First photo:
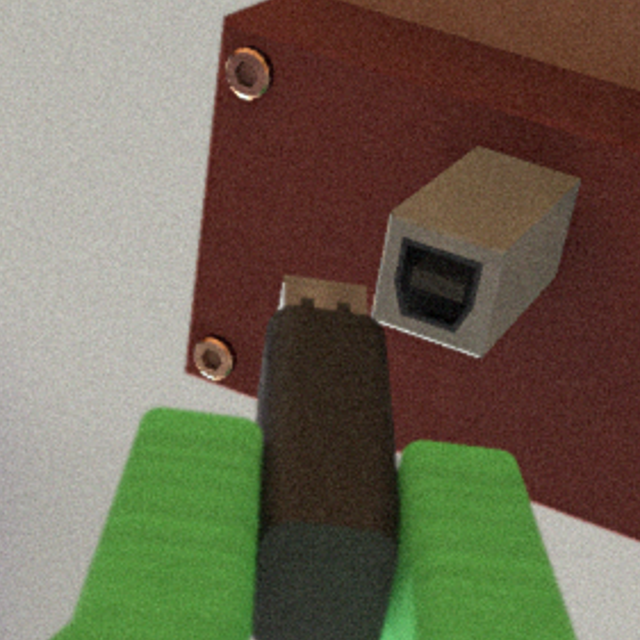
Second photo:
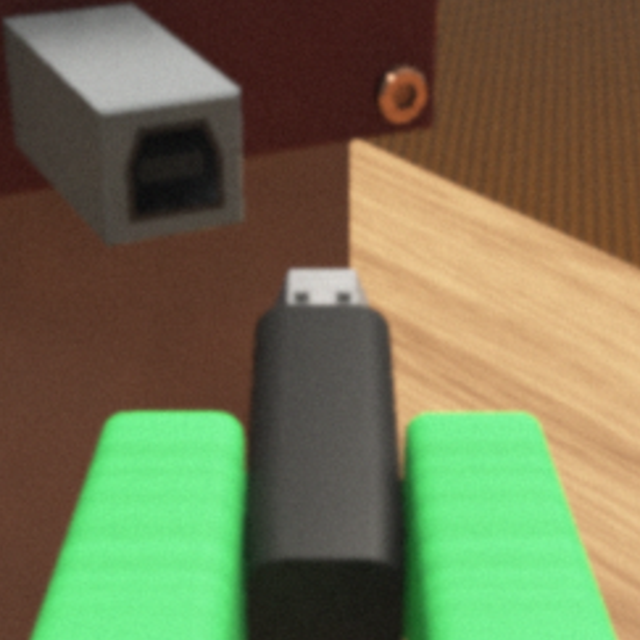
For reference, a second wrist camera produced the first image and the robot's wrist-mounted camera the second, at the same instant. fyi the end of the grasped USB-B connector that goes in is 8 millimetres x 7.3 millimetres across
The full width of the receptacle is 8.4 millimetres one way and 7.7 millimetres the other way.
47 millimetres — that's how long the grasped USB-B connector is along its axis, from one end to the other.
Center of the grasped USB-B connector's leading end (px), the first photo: (319, 313)
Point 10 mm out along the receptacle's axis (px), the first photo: (401, 317)
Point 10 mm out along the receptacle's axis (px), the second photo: (215, 208)
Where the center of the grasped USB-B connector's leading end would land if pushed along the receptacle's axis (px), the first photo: (409, 240)
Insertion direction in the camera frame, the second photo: [-0.47, -0.52, 0.72]
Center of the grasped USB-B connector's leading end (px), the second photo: (322, 307)
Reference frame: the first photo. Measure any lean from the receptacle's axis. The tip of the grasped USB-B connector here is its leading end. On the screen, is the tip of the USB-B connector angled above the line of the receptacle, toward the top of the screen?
Yes
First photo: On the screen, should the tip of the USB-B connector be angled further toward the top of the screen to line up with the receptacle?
No
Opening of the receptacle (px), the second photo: (174, 170)
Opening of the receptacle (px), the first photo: (435, 287)
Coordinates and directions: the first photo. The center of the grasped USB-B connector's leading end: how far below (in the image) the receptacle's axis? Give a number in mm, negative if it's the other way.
-5.1
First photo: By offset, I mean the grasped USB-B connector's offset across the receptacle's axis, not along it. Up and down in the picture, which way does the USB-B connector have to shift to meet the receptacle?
Down
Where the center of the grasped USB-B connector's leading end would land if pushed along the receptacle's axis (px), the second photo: (216, 207)
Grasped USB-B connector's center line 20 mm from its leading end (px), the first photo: (320, 413)
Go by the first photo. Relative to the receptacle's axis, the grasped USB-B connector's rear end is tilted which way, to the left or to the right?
Right
